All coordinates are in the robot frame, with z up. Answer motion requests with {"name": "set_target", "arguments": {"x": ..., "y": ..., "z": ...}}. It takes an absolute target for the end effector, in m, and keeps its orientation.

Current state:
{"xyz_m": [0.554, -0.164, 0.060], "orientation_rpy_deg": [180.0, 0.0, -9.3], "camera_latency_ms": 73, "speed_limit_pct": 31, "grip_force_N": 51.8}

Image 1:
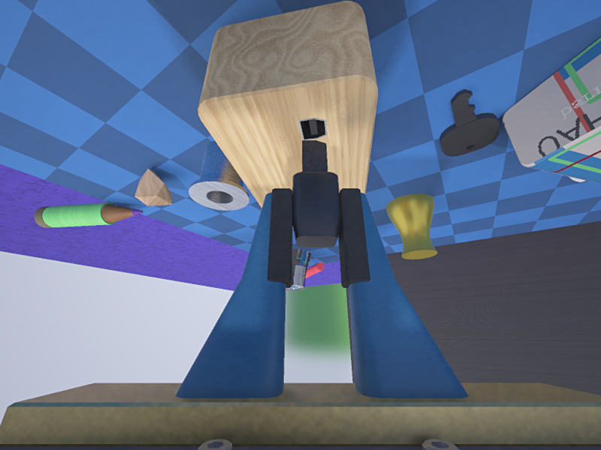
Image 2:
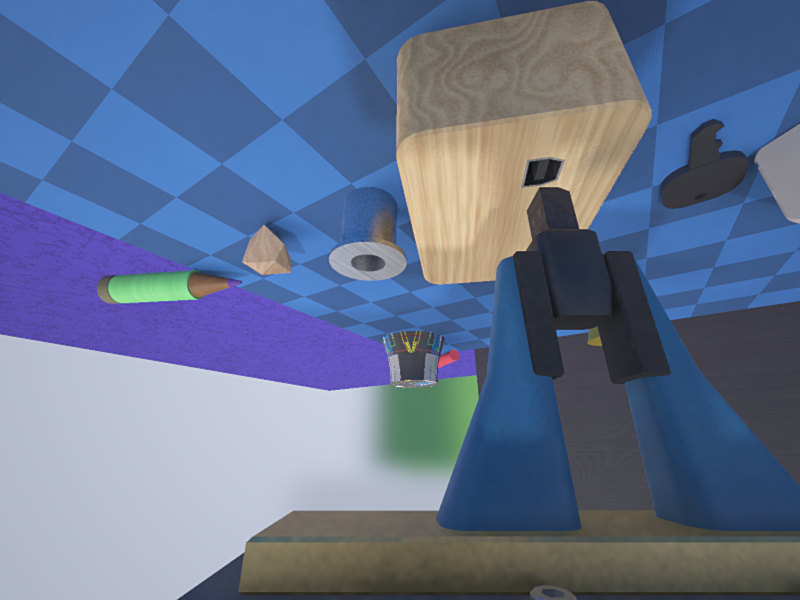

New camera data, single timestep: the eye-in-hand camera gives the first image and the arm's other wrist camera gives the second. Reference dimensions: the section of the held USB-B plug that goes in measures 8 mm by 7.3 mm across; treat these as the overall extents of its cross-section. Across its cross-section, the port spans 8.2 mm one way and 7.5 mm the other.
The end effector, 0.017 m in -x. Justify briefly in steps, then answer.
Now at [0.554, -0.164, 0.060]
Move by [-0.017, 0.000, 0.000]
x: 0.554 - 0.017 = 0.537
y: -0.164 + 0.000 = -0.164
z: 0.060 + 0.000 = 0.060
Answer: {"name": "set_target", "arguments": {"x": 0.537, "y": -0.164, "z": 0.060}}

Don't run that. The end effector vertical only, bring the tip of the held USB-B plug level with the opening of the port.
{"name": "set_target", "arguments": {"x": 0.554, "y": -0.164, "z": 0.052}}
